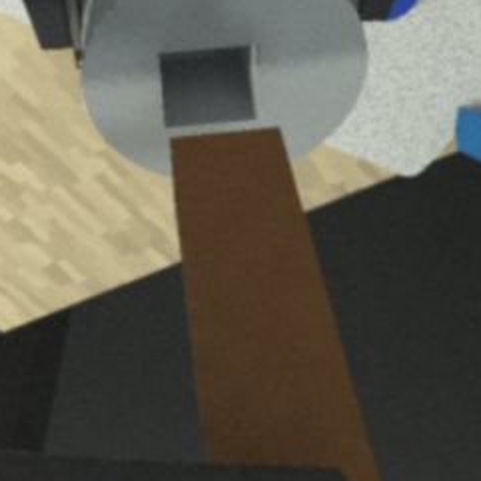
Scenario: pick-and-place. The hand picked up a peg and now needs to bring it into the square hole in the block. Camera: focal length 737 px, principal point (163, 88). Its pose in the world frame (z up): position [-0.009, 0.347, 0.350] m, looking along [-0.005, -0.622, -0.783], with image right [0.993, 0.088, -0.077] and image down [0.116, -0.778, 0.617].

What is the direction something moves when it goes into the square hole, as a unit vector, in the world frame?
[-0.14, 0.00, -0.99]
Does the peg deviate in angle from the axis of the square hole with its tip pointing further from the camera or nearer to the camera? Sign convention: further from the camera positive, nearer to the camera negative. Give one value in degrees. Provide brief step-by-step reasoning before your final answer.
Tip at (224, 168)
30 mm back along its center line: (262, 364)
If it were straight, that would be at (259, 356)
The difference has a component of 9.8 px further from the camera
At about 4.65 px/mm, that's 9.8 / 4.65 = 2.1 mm
Its back end leans asin(2.1 / 30) = 4° that way, so its tip points nearer to the camera
So: -4
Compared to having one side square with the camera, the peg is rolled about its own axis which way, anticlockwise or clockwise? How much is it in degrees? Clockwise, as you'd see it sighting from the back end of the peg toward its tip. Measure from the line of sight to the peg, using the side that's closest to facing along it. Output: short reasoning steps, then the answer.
Across its tip, its midline runs from (172, 173) to (277, 162)
Square to the camera, that would run from (172, 177) to (277, 158)
So it's rolled about 7° clockwise
So: 7° clockwise
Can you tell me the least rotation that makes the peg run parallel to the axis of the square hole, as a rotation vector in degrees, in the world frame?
[-4, -1, 1]
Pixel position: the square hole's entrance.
(209, 87)
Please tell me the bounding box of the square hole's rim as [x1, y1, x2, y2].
[158, 44, 258, 127]
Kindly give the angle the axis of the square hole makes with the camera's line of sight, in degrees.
40
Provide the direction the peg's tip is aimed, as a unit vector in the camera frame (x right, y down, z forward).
[-0.08, -0.68, 0.73]
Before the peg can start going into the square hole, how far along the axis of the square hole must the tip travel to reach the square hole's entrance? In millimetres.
18.5 mm
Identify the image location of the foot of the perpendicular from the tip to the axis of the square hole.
(224, 167)
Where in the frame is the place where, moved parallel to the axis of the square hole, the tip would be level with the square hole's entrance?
(209, 88)
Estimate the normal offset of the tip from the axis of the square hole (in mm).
0.1
